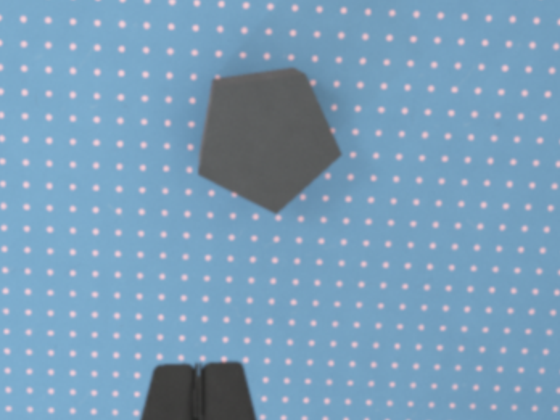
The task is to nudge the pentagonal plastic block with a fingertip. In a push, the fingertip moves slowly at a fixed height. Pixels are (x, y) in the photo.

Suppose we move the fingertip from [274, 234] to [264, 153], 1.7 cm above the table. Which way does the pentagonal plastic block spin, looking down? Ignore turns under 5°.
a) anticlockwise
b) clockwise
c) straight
c
